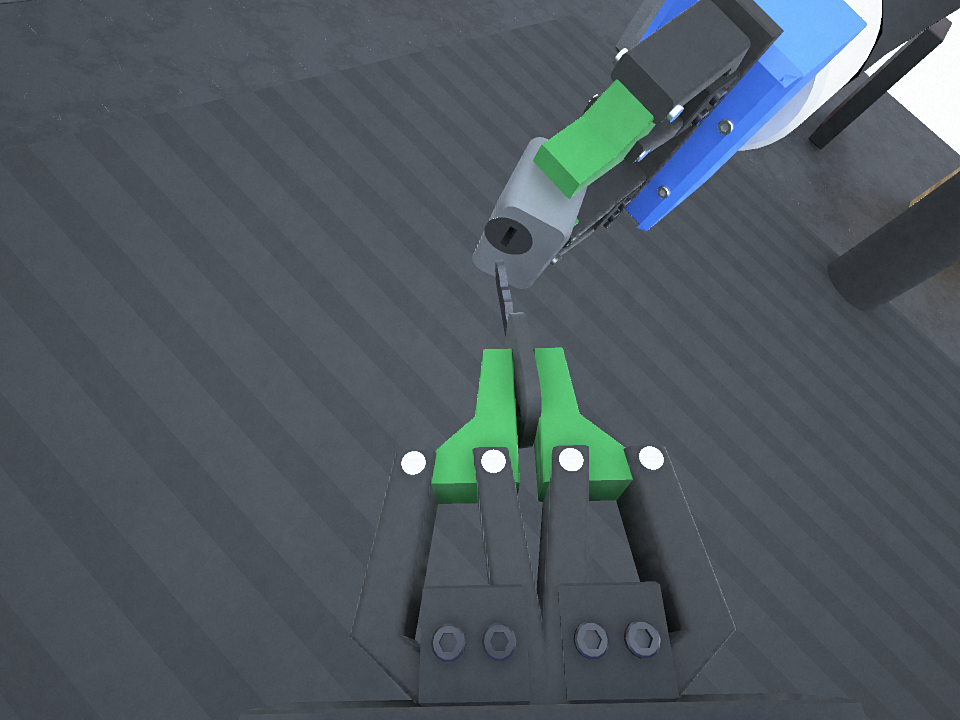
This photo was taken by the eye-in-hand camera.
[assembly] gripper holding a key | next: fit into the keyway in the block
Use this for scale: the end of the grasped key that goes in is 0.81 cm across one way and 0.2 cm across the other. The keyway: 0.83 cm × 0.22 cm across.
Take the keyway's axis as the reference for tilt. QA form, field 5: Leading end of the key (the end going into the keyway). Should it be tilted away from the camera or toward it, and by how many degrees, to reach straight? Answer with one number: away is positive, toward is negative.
-10.0°
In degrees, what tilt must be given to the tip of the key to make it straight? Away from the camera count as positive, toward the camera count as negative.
-10.0°
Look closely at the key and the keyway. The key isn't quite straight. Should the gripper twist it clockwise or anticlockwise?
clockwise
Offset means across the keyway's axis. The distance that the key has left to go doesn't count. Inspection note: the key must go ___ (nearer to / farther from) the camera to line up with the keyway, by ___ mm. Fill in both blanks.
Farther from, 2.1 mm
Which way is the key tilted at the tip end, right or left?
Left
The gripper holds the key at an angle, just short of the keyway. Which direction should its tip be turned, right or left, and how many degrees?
Right, 24.2 degrees
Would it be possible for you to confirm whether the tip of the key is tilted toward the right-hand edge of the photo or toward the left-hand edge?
It is tilted toward the left-hand edge.
